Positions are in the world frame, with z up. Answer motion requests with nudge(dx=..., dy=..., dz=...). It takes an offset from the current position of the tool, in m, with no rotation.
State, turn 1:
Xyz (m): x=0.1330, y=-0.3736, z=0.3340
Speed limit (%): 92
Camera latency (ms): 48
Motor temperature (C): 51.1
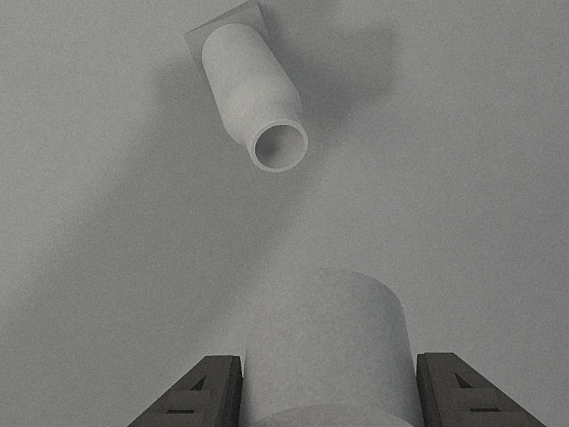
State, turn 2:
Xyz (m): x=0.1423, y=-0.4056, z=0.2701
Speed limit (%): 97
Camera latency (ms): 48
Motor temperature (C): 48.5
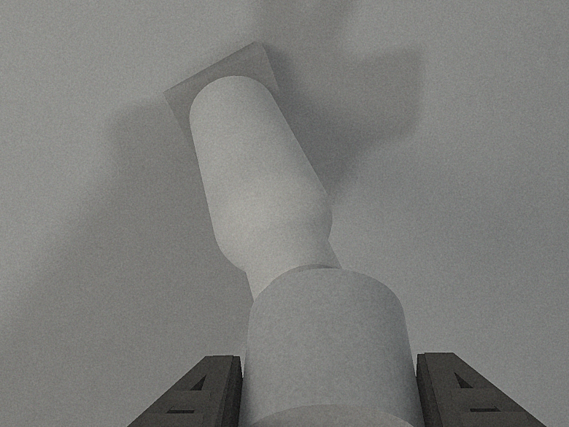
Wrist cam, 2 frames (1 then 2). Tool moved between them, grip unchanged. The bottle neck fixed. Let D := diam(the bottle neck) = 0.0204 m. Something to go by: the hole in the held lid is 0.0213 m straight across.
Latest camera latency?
48 ms

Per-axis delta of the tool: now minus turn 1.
x=0.0093, y=-0.0320, z=-0.0639
